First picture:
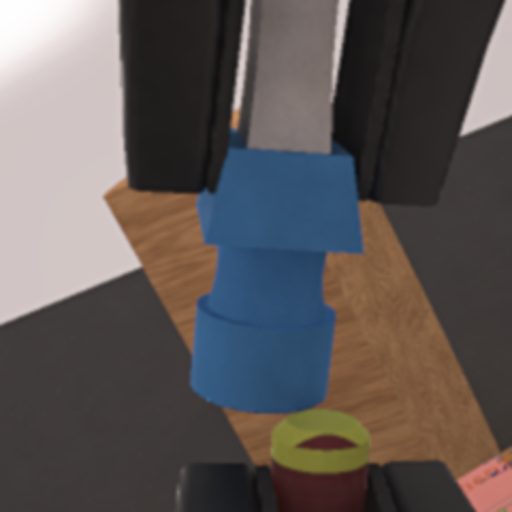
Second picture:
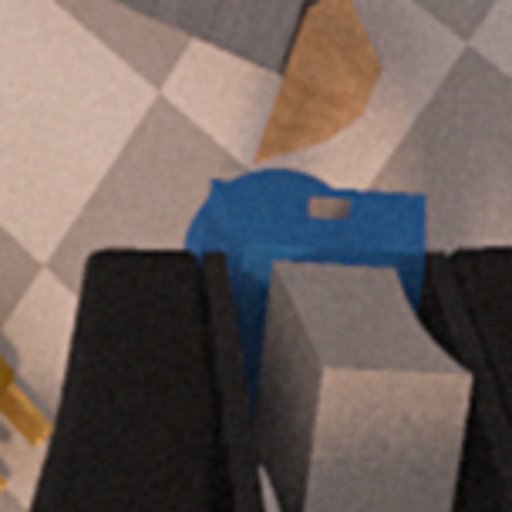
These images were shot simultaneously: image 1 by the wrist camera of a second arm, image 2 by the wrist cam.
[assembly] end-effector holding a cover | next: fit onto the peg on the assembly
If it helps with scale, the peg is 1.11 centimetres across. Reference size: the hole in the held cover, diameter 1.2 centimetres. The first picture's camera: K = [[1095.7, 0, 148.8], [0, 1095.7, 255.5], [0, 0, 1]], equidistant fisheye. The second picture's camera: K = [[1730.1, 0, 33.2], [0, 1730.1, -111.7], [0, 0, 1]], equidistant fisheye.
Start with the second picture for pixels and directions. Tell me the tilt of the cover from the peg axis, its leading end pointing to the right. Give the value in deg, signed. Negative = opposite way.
-3
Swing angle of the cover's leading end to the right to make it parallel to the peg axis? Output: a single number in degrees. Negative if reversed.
3
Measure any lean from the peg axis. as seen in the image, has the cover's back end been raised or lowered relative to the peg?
it's been lowered.
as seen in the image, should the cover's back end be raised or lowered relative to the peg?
it should be raised.
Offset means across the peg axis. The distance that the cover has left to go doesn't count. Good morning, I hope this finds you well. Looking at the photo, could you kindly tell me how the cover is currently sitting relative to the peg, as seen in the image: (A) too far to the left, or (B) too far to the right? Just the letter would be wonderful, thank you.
A
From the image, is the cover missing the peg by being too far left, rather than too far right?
Yes
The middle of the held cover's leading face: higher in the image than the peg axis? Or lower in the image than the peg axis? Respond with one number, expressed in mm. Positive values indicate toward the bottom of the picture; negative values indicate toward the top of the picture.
-10
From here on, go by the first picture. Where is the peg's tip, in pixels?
(321,420)
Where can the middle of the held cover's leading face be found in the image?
(258,389)
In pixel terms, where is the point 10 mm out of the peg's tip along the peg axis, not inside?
(326,334)
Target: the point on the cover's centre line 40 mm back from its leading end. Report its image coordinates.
(288,51)
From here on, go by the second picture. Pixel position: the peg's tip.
(328,361)
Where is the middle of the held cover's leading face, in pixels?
(273,256)
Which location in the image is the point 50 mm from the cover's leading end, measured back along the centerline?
(369,459)
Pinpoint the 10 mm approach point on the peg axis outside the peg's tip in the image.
(341,389)
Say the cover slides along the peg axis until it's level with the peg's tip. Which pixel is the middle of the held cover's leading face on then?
(272,254)
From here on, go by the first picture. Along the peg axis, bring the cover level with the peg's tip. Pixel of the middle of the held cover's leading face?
(258,395)
